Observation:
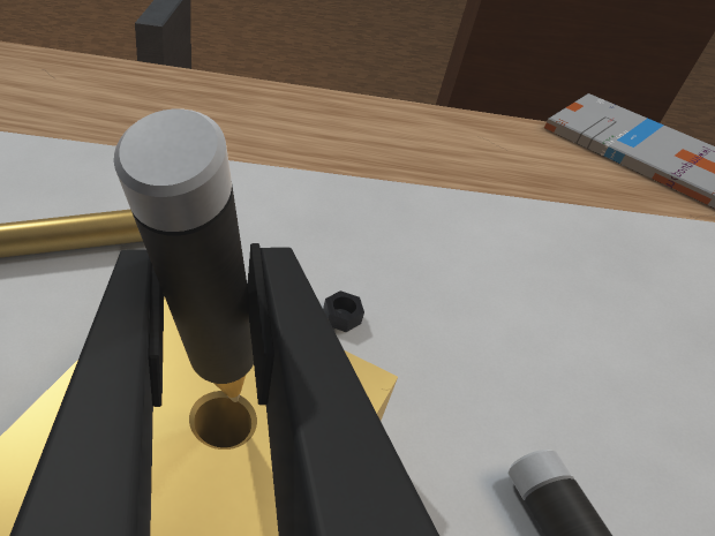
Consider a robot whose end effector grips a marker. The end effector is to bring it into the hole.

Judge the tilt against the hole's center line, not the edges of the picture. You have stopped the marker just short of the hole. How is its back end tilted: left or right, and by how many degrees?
Left, 7°

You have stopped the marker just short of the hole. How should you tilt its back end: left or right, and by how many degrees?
Right, 7°

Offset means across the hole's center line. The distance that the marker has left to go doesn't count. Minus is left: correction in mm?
-3 mm

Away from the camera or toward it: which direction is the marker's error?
Away from the camera.

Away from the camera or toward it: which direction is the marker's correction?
Toward the camera.

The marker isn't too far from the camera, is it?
Yes, it is.

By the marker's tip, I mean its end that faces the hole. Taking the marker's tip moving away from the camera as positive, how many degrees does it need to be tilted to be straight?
-15°
